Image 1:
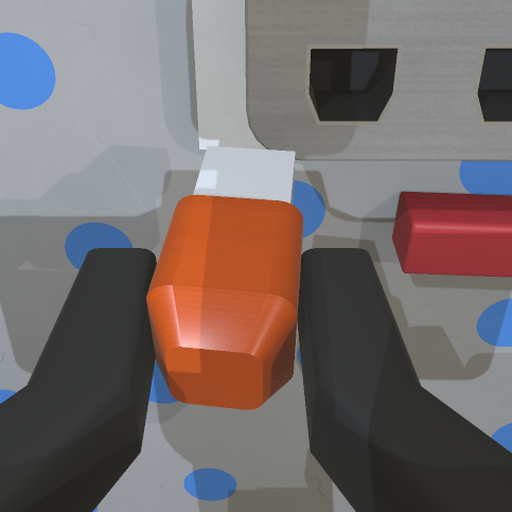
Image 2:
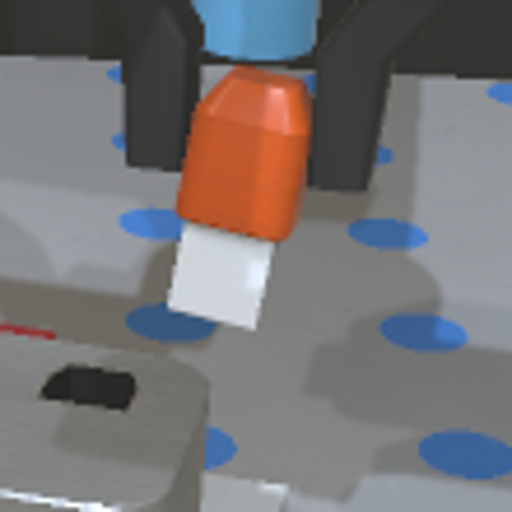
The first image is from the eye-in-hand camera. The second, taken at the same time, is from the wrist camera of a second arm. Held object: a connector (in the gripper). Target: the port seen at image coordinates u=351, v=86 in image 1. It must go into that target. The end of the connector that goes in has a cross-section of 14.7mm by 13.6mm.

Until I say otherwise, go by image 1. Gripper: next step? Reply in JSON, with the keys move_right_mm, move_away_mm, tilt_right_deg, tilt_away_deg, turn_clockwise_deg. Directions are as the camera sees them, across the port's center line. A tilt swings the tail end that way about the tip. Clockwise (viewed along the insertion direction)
{"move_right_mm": 19.4, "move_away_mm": -10.0, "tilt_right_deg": 7, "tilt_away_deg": -7, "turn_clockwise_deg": -1}
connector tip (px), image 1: (251, 179)
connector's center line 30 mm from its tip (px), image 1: (226, 318)
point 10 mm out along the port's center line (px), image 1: (359, 108)
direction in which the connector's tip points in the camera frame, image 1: [0.12, -0.61, 0.79]
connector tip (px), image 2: (217, 308)
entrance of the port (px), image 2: (91, 386)
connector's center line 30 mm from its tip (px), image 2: (254, 134)
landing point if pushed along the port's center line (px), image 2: (212, 369)
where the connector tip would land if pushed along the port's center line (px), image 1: (252, 150)
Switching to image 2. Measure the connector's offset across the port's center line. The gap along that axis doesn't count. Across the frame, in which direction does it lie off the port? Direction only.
right
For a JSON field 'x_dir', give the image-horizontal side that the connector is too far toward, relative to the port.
right
